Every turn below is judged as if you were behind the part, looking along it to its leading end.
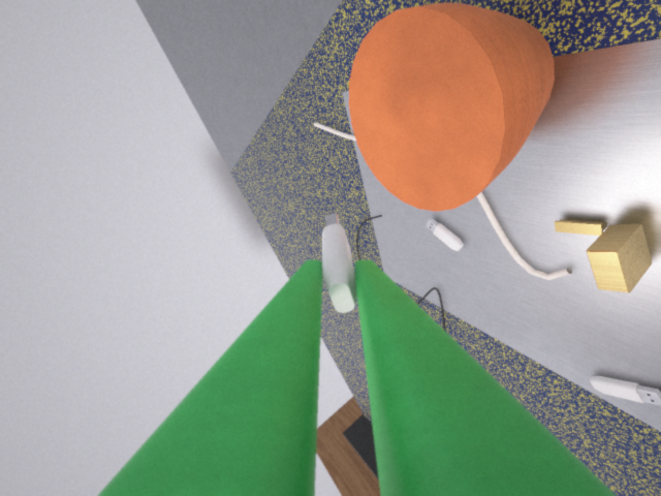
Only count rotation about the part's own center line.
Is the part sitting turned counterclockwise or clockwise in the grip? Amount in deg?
16.7° counterclockwise
